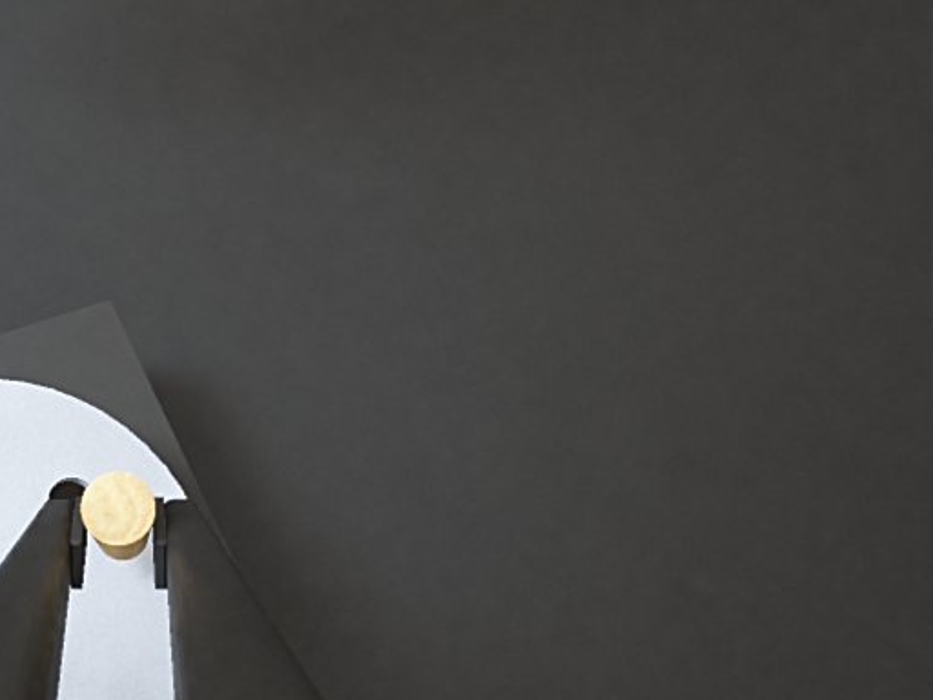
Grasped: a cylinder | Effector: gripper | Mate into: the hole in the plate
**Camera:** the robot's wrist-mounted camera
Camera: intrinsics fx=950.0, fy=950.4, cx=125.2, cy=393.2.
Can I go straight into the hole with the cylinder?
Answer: Not yet. Tilt the cylinder's upper end 15.5° to the right and 9.3° toward the top of the picture, pivoting on its tip. Move the cylinder 8.1 mm to the left and 9.6 mm toward the top of the picture. Then guide it straight in.
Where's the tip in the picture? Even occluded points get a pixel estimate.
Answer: [122, 534]
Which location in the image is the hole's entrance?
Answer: [73, 502]
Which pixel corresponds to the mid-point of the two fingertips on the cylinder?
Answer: [119, 517]
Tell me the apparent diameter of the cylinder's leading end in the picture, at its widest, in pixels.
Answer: 53 px
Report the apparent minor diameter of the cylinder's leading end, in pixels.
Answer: 52 px
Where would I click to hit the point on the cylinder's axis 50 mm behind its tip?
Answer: [119, 513]
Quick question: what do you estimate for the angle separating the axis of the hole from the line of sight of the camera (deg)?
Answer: 19.0°
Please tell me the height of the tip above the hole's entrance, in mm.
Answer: 12.5 mm
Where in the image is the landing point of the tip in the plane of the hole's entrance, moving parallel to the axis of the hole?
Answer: [108, 546]
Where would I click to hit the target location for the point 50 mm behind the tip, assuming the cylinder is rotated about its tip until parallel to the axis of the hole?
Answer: [202, 466]
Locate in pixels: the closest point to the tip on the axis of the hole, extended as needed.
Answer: [85, 487]
